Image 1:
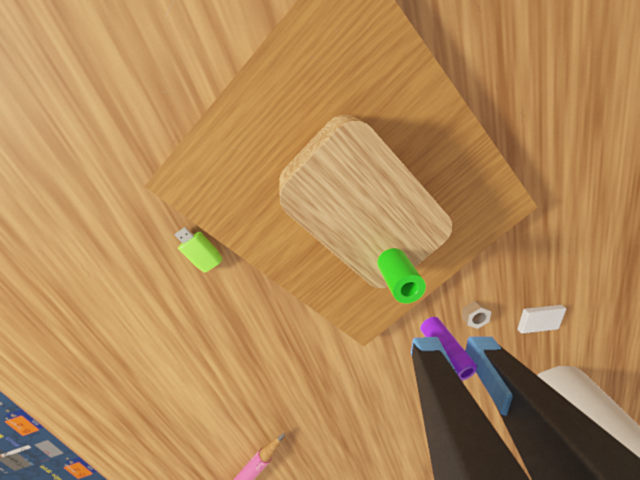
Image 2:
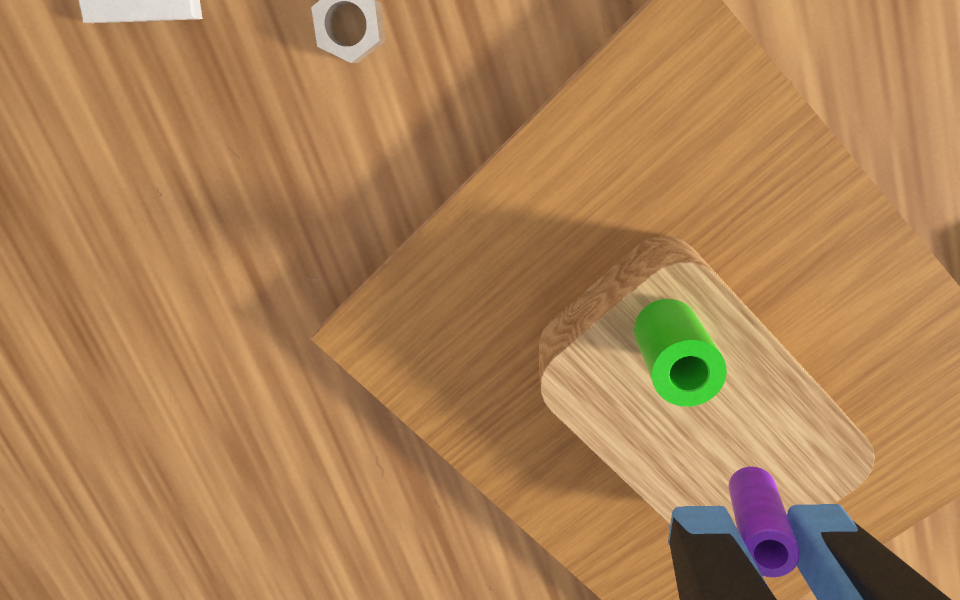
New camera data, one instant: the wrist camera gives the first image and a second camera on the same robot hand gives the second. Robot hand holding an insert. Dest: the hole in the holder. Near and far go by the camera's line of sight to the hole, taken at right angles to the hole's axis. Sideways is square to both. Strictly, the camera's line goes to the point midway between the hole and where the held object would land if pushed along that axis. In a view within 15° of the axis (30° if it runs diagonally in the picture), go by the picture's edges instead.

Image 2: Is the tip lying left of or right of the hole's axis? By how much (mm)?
Right, 0.7 mm

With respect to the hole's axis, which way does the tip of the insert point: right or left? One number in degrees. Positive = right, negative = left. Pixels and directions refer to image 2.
6

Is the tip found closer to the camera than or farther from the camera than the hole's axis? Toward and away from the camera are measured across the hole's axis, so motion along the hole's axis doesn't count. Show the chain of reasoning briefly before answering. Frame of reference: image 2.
Image 2: tip at (752, 487), hole at (689, 373)
Image 1: tip at (430, 324), hole at (409, 289)
Let g be the gap along the axis, d the offset away from image 2's camera, and s the offset to the right in image 2
s ≈ 0.7 mm
In image 2 it looks 20.9 mm out along the axis: 0.47 g + 0.88 d = 20.9
In image 1 it looks 13.6 mm out along the axis: 0.66 g - 0.75 d - 0.04 s = 13.6
Solving: g = 29.6 mm, d = 7.9 mm
Answer: Farther

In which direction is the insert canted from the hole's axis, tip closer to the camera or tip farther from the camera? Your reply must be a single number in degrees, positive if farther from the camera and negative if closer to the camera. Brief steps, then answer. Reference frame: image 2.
Tip at (752, 487)
10 mm back along its center line: (760, 518)
If it were straight, that would be at (772, 525)
The difference has a component of 10.4 px closer to the camera
At about 5.55 px/mm, that's 10.4 / 5.55 = 1.9 mm
Its tail end leans asin(1.9 / 10) = 11° that way, so its tip points farther from the camera
Answer: 11
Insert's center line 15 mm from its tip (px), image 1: (457, 359)
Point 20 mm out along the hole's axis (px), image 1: (428, 319)
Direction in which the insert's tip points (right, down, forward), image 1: [-0.30, -0.53, 0.80]
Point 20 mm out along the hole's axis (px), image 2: (714, 423)
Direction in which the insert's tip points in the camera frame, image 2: [0.24, -0.21, 0.95]
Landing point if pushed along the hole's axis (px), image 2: (708, 402)
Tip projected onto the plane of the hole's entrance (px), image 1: (401, 277)

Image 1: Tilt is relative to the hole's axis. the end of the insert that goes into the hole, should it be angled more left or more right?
right

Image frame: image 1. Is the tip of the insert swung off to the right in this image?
No.
